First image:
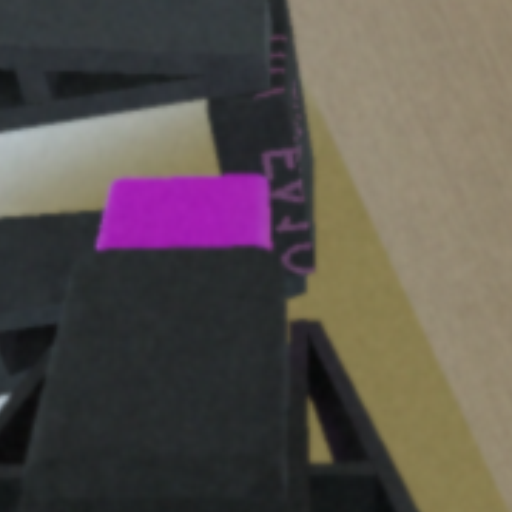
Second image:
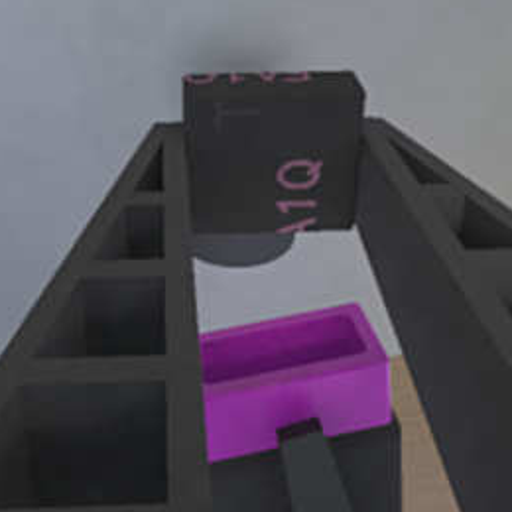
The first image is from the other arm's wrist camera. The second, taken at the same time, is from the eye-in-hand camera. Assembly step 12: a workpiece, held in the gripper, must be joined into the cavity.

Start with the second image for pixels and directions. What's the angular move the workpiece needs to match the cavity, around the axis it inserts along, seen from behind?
7 degrees counterclockwise
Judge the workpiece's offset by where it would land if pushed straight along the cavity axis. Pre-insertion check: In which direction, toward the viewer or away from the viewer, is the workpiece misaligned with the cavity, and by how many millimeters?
Away from the viewer, 5.7 mm
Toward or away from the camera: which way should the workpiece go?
Toward the camera
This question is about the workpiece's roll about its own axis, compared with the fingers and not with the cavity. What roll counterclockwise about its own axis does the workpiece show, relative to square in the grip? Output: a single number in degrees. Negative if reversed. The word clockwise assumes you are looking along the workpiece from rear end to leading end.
0
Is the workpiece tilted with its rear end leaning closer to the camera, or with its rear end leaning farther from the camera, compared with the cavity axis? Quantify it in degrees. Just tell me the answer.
Farther, 1°
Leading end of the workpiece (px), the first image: [263, 194]
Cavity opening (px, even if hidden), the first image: [199, 310]
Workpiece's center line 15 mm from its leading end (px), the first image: [265, 111]
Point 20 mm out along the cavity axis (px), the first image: [209, 198]
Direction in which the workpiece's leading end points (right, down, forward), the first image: [-0.05, 0.64, -0.76]
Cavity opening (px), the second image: [278, 347]
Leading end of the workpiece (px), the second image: [266, 218]
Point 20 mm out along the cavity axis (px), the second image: [267, 234]
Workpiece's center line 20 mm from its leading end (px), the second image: [271, 87]
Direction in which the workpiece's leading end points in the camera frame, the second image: [0.02, 0.90, 0.44]
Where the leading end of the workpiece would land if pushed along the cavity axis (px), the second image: [277, 321]
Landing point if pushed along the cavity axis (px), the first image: [259, 299]
